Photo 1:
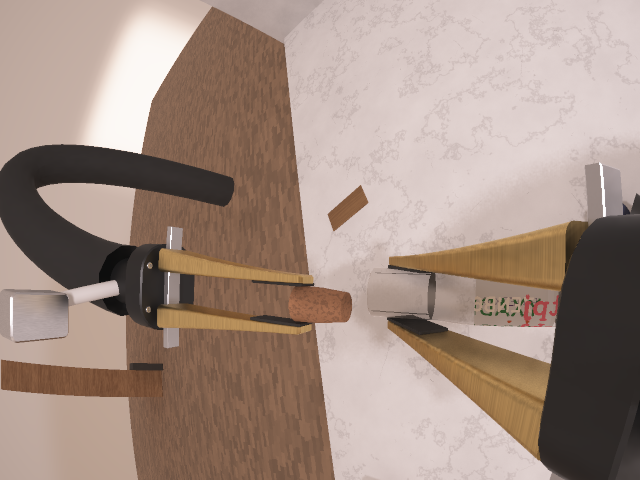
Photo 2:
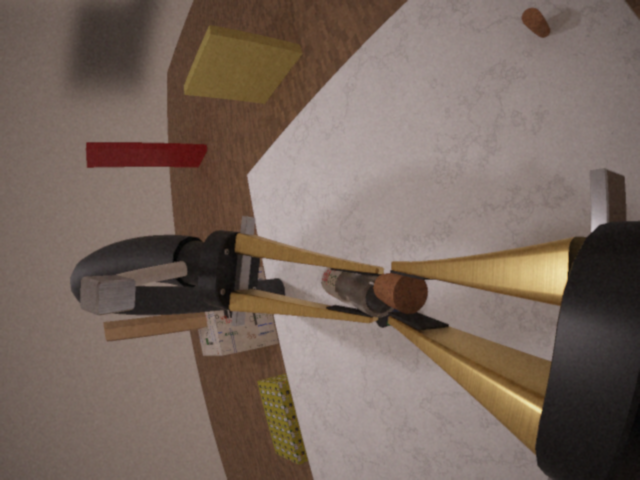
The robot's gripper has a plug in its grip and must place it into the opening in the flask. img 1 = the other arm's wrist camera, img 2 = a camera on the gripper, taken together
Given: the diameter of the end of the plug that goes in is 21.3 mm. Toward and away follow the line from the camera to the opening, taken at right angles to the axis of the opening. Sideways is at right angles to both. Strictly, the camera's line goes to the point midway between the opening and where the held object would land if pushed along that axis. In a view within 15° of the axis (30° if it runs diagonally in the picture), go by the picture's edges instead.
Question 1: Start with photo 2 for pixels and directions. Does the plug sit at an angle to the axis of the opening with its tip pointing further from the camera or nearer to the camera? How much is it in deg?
0 degrees

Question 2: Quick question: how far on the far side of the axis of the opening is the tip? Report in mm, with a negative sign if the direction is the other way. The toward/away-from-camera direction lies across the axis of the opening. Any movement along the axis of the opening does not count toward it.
-6.3

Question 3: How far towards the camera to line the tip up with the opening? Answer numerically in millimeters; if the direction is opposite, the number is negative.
-6.3
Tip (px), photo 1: (346, 307)
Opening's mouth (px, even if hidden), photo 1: (374, 291)
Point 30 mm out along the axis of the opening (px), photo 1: (326, 288)
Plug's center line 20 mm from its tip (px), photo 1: (315, 304)
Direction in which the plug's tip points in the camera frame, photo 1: [0.89, -0.01, -0.45]
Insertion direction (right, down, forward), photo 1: [0.90, 0.00, -0.44]
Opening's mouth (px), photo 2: (380, 297)
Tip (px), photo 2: (386, 286)
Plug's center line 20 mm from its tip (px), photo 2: (400, 290)
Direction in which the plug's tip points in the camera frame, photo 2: [-0.25, 0.00, 0.97]
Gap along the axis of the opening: 15.2 mm
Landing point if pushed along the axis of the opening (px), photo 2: (376, 283)
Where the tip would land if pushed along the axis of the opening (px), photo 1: (371, 309)

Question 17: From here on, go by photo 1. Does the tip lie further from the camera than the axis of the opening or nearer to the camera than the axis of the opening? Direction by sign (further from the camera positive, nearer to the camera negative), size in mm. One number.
-2.4

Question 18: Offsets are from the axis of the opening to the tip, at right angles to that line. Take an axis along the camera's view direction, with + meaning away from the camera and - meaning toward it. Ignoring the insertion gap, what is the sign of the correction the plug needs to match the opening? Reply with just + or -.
+
